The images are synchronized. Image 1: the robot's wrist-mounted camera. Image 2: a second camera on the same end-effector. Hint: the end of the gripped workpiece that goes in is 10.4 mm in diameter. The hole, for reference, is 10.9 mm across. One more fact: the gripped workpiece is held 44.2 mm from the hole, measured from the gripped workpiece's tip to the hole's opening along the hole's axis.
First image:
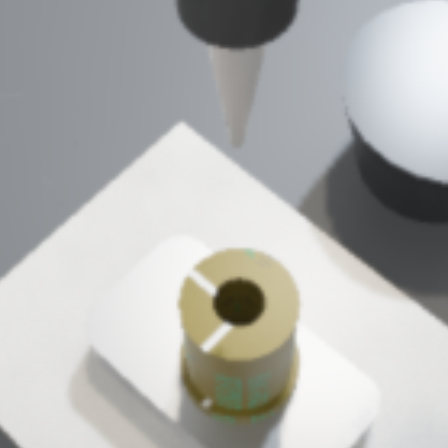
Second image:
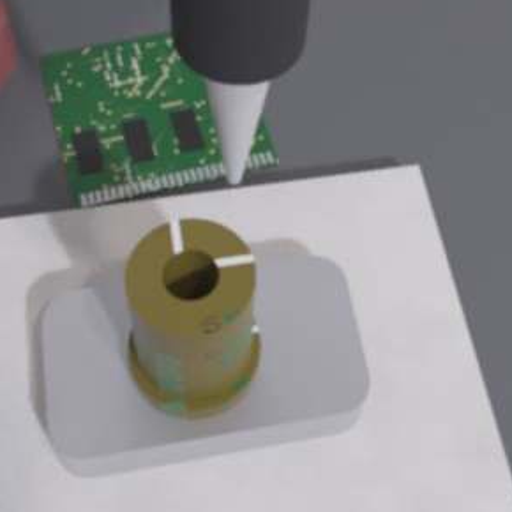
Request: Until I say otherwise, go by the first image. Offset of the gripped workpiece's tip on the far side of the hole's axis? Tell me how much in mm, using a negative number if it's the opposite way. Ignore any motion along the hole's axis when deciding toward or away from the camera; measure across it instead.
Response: 9.6

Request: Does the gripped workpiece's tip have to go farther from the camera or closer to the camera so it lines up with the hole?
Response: closer
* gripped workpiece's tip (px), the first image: (237, 143)
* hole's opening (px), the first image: (239, 302)
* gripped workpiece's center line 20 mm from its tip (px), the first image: (237, 68)
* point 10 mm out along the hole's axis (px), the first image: (239, 281)
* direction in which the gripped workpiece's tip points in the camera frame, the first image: [-0.07, 0.59, 0.80]
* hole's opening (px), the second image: (190, 274)
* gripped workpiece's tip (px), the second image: (233, 178)
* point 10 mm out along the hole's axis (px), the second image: (189, 250)
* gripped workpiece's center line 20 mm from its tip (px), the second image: (236, 100)
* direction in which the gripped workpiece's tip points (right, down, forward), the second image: [-0.10, 0.55, 0.83]
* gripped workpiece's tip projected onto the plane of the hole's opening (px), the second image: (231, 302)
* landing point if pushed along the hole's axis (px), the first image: (237, 259)
